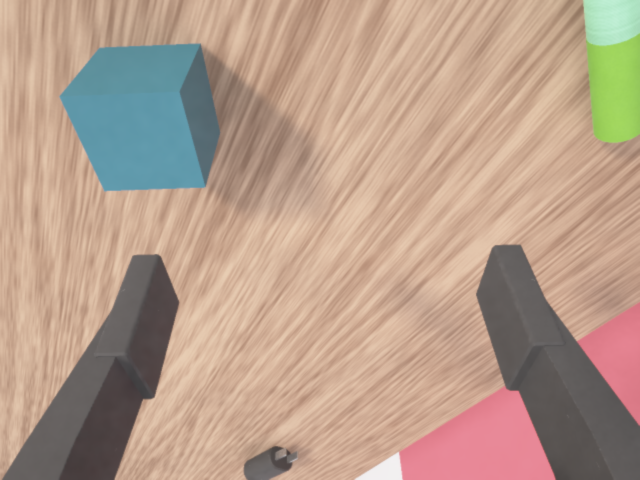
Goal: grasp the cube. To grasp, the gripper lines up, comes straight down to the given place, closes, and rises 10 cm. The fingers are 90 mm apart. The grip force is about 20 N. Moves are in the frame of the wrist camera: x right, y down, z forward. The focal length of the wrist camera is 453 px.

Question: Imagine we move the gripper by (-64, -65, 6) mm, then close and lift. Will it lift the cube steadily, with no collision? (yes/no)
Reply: yes
